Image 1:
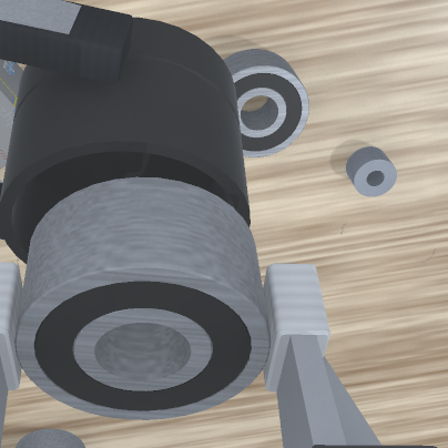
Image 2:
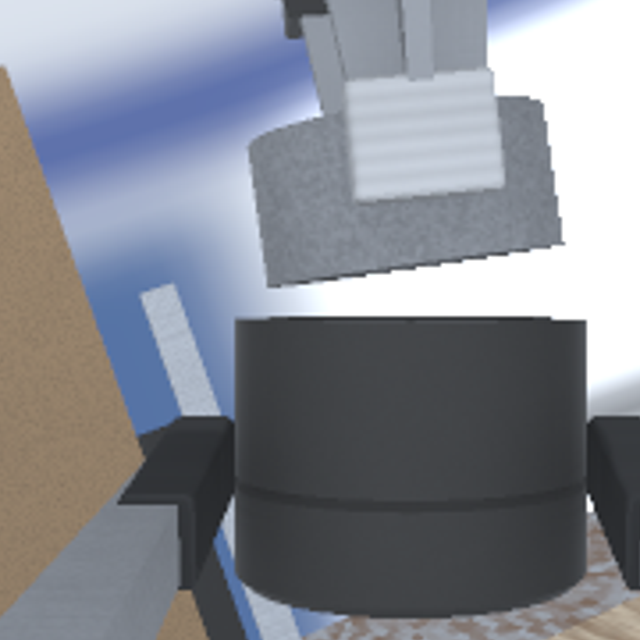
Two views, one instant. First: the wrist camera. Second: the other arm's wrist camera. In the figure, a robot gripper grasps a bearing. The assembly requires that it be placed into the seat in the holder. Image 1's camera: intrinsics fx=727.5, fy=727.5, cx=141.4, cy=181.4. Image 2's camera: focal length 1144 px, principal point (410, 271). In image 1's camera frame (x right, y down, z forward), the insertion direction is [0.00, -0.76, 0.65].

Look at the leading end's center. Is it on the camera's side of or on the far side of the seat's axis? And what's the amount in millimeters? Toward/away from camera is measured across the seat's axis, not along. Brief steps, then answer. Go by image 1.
Image 1: leading end at (142, 262), seat at (124, 227)
Image 2: leading end at (416, 266), seat at (410, 318)
Let g be the gap along the axis, d the offset away from image 1's camera, and s the offset to the right in image 1
s ≈ 3.6 mm
In image 1 it looks 6.7 mm out along the axis: 0.8 g + 0.6 d - 0.01 s = 6.7
In image 2 it looks 0.8 mm across the axis (right is positive): 1.0 d - 0.1 s = 0.8
Solving: g = 7.6 mm, d = 1.2 mm
=> 1.2 mm to the far side

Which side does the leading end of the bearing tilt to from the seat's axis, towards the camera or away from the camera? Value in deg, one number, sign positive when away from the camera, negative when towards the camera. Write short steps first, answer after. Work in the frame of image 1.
If it were straight, the bearing would be seen about 56° from end-on
It's seen about 48° from end-on
Its tail end leans 56 - 48 = 8° towards the camera, so its leading end points away from the camera
=> 8

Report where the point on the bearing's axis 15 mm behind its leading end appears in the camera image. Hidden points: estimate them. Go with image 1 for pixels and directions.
(142, 325)

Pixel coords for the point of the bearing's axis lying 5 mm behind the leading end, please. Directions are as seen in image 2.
(411, 233)

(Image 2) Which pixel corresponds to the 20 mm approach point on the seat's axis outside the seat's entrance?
(410, 180)

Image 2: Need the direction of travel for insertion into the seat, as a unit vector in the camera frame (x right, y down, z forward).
[0.00, 1.00, -0.03]

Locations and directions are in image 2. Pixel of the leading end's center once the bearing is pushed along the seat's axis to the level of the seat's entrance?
(416, 318)

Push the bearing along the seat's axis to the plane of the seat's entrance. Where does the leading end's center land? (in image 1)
(142, 231)
